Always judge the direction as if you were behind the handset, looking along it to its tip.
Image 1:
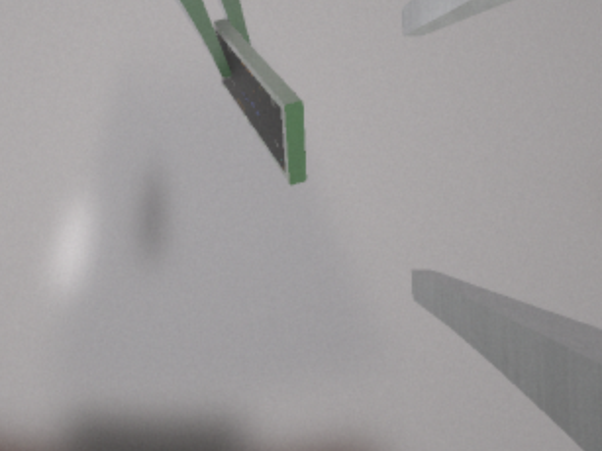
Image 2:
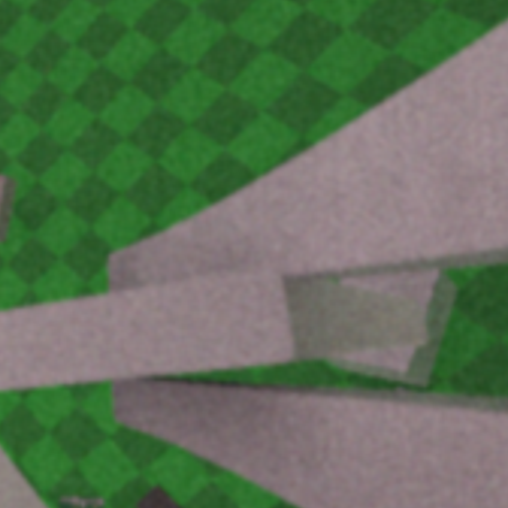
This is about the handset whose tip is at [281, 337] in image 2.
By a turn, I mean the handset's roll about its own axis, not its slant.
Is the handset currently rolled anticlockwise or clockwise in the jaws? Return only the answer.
Anticlockwise
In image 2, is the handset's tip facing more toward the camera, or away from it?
Away
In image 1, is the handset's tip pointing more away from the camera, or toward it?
Toward
